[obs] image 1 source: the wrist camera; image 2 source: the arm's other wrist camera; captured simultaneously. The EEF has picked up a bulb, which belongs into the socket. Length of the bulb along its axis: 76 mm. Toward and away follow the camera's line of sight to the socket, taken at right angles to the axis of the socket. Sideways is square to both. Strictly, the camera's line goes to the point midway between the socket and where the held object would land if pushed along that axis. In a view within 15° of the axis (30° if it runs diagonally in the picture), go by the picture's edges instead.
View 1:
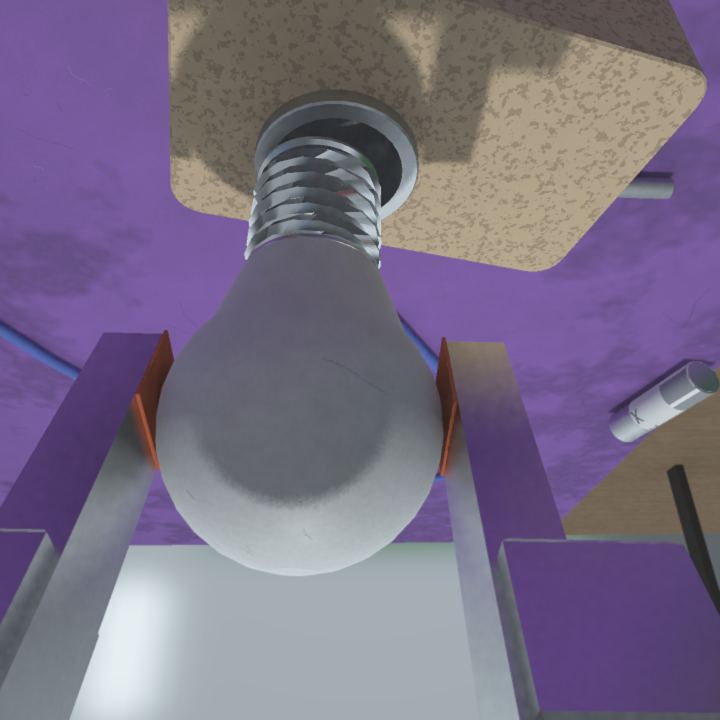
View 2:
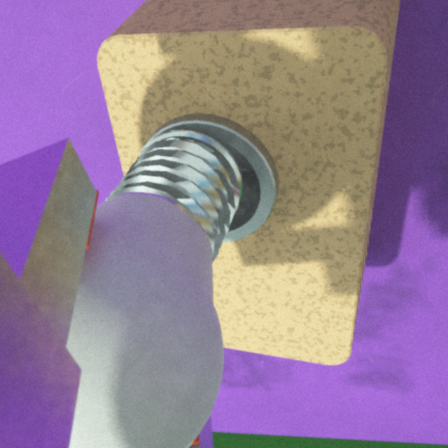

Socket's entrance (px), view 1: (337, 174)
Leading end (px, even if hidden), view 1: (318, 184)
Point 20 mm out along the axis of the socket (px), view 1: (335, 249)
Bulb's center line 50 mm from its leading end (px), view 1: (304, 402)
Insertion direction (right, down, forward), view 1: [0.00, -0.87, 0.50]
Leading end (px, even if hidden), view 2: (190, 178)
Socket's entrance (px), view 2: (204, 187)
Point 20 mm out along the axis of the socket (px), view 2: (176, 241)
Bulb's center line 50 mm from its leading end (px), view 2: (100, 334)
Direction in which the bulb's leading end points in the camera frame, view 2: [0.35, -0.68, 0.64]
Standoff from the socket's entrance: 0.0012 m
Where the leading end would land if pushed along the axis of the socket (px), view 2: (192, 175)
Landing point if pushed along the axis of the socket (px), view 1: (319, 180)

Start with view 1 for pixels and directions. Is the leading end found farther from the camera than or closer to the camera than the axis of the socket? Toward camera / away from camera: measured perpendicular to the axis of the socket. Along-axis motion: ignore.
Farther

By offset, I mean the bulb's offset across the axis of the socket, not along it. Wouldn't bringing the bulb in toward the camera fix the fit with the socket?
Yes

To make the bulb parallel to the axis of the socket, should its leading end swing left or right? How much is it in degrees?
Left, 1 degree

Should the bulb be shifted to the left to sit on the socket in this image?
No
